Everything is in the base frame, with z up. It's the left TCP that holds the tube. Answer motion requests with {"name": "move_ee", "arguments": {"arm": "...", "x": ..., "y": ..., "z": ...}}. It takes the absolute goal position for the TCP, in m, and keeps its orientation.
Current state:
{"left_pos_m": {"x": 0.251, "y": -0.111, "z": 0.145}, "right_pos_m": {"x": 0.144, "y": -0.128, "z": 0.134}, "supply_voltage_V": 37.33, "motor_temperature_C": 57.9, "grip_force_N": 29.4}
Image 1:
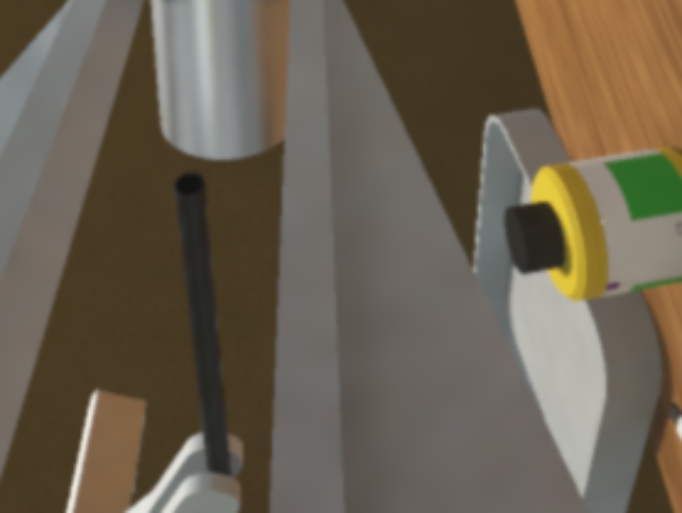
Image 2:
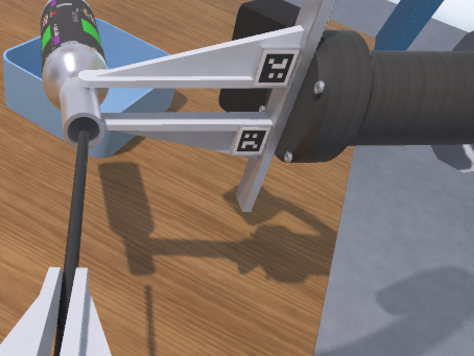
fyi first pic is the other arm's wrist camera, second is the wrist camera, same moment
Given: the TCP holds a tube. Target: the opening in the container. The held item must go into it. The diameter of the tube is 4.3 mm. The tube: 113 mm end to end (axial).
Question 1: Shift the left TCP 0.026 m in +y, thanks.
{"name": "move_ee", "arguments": {"arm": "left", "x": 0.251, "y": -0.085, "z": 0.145}}
